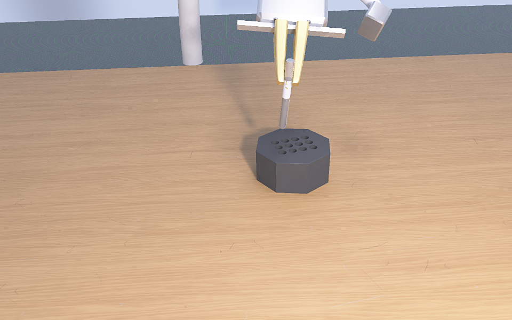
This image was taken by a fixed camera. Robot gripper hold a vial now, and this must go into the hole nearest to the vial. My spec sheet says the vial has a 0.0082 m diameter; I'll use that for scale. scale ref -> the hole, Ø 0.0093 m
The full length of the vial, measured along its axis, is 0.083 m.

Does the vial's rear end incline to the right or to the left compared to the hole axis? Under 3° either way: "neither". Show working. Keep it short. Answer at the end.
Leading end at (282, 128)
50 mm back along its center line: (286, 89)
If it were straight, that would be at (282, 84)
The difference has a component of 4.5 px to the right
At about 0.98 px/mm, that's 4.5 / 0.98 = 4.6 mm
Its rear end leans asin(4.6 / 50) = 5° that way, so its leading end points to the left
Answer: Right
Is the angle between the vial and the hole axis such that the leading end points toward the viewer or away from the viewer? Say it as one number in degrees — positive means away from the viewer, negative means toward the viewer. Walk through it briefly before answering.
If it were straight, the vial would be seen about 63° from end-on
It's seen about 52° from end-on
Its rear end leans 63 - 52 = 11° toward the viewer, so its leading end points away from the viewer
Answer: 11
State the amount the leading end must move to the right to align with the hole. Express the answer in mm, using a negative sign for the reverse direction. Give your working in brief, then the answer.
Leading end at (282, 128), hole at (282, 152)
Gap along the axis ≈ 27.7 mm
Pushed straight in, it lands at (281, 150)
Its miss has a component of 0.4 px to the left
Scale that way ≈ 0.9 px/mm
Offset = 0.4 / 0.9 = 0.4 mm
Answer: 0.4
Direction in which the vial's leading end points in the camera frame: [-0.06, 0.74, 0.67]
